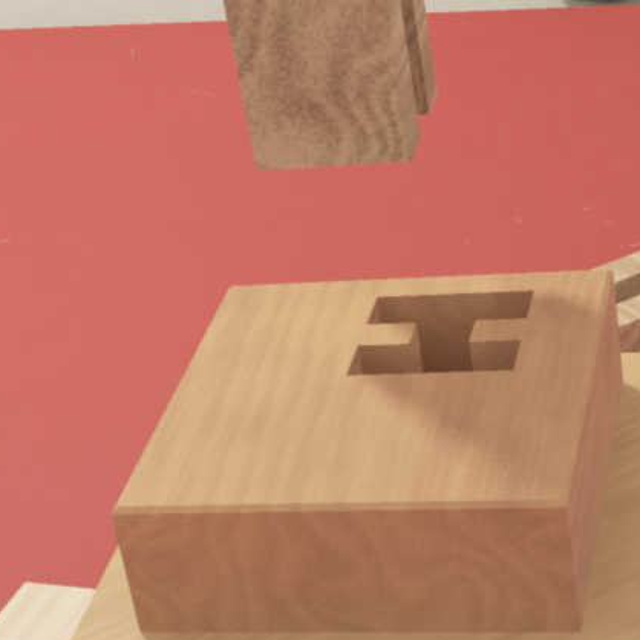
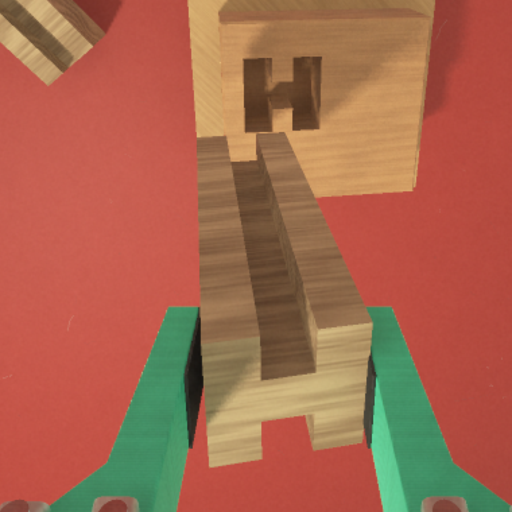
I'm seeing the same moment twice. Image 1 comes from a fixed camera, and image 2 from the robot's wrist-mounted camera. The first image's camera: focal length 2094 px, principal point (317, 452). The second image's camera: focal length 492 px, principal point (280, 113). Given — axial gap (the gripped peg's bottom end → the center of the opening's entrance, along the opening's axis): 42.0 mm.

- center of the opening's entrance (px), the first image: (442, 332)
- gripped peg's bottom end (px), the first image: (348, 130)
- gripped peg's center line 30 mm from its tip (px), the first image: (328, 10)
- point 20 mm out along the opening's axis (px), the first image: (431, 254)
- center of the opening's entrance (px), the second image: (282, 95)
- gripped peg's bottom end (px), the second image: (242, 174)
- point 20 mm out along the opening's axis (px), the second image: (288, 108)
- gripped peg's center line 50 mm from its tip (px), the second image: (256, 243)
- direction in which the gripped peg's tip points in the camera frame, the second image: [-0.17, -0.34, 0.93]
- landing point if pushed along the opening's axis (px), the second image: (237, 136)
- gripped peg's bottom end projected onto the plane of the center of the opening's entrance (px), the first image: (374, 290)

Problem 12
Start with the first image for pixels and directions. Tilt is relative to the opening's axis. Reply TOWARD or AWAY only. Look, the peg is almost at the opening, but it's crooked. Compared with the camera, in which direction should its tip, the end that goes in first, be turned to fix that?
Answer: TOWARD

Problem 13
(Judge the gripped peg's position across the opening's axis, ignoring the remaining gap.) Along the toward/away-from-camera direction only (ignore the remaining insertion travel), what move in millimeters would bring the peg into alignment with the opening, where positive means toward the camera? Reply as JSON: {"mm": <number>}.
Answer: {"mm": 27.1}

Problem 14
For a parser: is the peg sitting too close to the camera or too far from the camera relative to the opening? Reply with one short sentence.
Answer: It is too far from the camera.

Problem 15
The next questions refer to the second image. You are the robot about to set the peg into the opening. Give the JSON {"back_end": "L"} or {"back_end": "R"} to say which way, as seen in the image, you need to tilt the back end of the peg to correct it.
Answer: {"back_end": "L"}

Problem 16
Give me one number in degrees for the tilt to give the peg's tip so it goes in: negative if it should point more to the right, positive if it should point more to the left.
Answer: -2.2°
